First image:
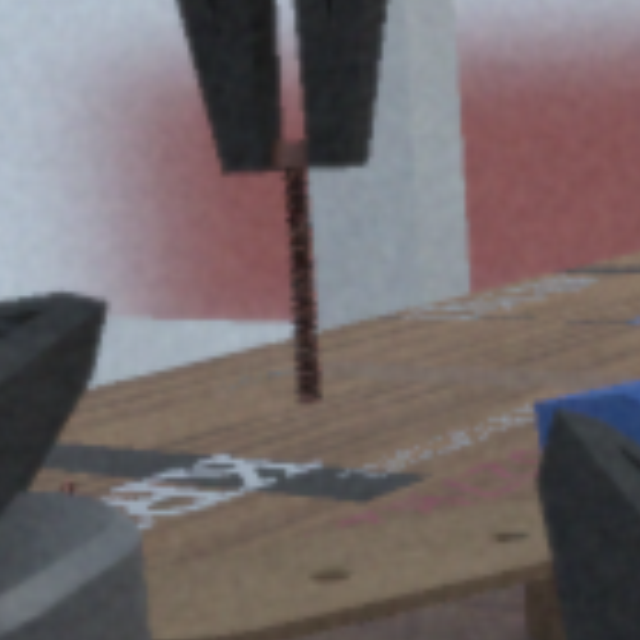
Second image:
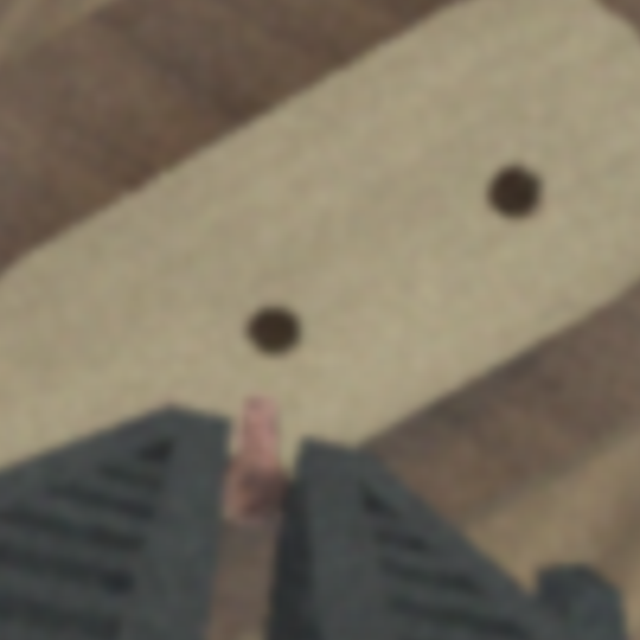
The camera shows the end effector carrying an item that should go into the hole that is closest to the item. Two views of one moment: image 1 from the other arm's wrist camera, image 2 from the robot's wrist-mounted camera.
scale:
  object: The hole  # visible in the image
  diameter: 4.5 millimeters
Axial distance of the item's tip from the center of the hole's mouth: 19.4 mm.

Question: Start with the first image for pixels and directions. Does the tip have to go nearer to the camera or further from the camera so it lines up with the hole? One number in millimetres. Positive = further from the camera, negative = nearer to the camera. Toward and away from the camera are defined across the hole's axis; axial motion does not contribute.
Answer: 2.5

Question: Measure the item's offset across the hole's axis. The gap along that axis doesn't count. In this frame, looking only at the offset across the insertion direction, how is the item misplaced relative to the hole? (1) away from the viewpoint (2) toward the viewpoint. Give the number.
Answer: 2

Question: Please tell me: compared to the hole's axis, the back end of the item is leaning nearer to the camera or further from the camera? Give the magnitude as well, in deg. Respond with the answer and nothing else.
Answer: Further, 1.2 deg

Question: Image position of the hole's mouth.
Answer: [329, 575]

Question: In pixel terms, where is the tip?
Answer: [309, 402]

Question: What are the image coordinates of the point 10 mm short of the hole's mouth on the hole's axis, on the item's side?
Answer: [323, 484]

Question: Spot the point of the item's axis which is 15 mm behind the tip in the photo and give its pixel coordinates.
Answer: [300, 257]

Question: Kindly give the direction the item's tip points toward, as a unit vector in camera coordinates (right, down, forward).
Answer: [0.06, 0.99, 0.16]

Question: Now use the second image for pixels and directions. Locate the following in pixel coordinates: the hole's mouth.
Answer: [273, 333]

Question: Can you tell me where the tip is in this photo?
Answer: [259, 412]

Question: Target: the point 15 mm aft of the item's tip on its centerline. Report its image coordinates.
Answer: [256, 453]

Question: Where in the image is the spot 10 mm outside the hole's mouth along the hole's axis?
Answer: [271, 356]

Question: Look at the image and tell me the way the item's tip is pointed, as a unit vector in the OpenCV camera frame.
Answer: [-0.01, -0.24, 0.97]

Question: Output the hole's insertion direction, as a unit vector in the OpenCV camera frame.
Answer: [0.00, -0.26, 0.97]

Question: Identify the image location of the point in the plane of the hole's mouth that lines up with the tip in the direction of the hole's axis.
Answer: [266, 362]

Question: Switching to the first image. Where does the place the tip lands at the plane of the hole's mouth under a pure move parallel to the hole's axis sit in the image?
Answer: [322, 581]
